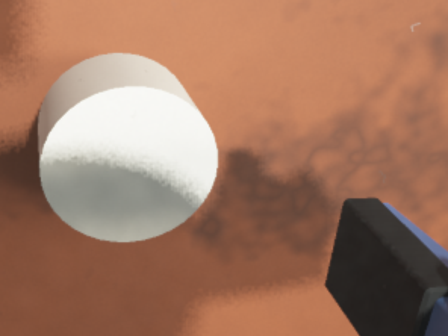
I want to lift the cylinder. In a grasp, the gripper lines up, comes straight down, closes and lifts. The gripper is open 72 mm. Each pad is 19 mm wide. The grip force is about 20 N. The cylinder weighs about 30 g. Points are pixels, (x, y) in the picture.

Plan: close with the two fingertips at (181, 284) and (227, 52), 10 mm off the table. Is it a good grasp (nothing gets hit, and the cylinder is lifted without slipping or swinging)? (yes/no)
no
